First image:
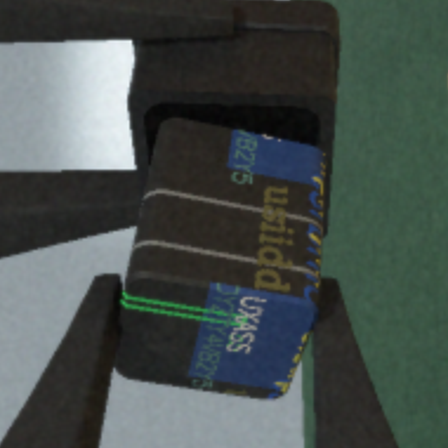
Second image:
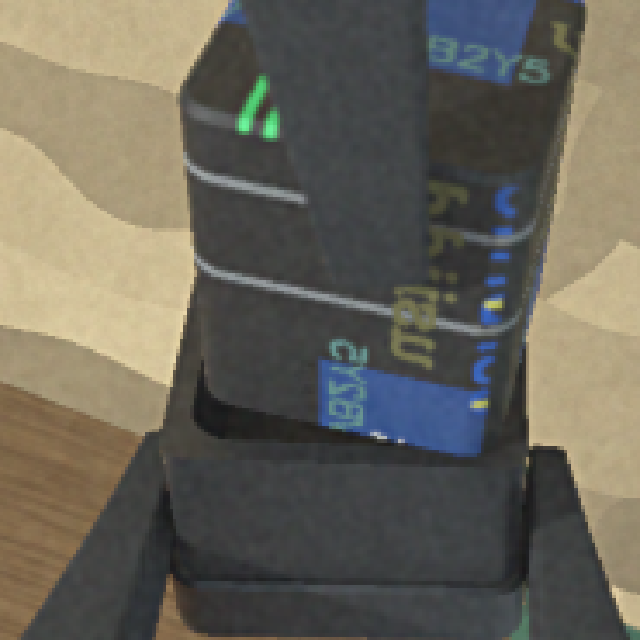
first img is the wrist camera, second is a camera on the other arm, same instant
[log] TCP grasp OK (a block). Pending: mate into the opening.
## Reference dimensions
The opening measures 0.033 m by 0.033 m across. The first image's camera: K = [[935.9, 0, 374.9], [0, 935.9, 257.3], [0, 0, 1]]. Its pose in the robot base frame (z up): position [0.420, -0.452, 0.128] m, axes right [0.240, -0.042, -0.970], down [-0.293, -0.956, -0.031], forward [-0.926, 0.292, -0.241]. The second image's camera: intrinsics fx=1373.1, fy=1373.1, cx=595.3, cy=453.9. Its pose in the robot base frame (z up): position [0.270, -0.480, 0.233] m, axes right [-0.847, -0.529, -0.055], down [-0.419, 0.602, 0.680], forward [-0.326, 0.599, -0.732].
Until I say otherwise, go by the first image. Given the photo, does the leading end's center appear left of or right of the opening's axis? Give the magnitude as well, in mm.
0.1 mm left
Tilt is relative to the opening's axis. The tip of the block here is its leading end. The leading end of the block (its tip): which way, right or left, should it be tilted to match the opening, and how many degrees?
Left, 3°
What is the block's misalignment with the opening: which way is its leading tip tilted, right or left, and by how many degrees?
Right, 3 degrees
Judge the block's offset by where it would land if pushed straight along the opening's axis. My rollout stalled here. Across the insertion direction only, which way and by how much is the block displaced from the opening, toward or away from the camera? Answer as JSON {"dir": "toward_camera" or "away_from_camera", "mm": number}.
{"dir": "away_from_camera", "mm": 2.9}
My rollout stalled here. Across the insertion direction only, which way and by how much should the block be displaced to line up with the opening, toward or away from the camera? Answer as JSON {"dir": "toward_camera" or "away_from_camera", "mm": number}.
{"dir": "toward_camera", "mm": 2.9}
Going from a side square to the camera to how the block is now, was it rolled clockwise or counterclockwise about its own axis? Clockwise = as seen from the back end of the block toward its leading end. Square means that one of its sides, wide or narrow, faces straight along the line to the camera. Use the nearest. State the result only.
clockwise
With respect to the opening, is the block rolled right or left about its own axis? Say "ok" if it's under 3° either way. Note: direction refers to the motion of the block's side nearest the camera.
right
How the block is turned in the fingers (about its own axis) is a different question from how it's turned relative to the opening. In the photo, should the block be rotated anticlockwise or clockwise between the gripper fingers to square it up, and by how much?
It should be rotated 11° anticlockwise between the fingers.
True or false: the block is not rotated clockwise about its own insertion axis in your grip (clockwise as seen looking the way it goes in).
False
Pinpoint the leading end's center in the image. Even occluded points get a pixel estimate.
(233, 187)
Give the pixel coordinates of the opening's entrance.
(234, 171)
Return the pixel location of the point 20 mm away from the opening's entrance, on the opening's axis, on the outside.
(230, 244)
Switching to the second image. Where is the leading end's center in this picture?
(382, 328)
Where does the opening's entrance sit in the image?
(357, 336)
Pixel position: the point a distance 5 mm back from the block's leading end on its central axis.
(384, 297)
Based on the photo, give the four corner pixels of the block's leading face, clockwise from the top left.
(289, 212), (538, 268), (487, 459), (205, 397)
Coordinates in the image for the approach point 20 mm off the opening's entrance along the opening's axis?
(353, 193)
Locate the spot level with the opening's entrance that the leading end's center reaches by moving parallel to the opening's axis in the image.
(382, 339)
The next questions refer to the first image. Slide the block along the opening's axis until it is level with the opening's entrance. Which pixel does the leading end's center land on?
(233, 182)
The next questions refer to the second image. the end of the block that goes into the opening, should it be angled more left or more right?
right
